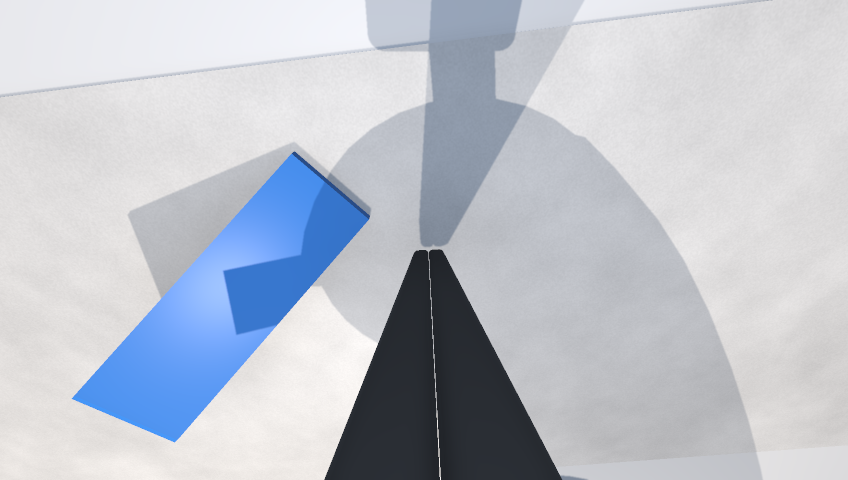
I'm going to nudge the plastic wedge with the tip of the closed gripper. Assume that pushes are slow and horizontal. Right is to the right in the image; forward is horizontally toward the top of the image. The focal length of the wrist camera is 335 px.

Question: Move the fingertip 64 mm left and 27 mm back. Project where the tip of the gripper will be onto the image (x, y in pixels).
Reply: (266, 319)

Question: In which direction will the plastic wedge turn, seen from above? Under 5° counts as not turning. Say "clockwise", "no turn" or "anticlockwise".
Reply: no turn

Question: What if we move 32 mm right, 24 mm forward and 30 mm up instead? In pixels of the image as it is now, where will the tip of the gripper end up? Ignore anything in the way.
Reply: (562, 243)

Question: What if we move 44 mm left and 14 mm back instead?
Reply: (311, 293)
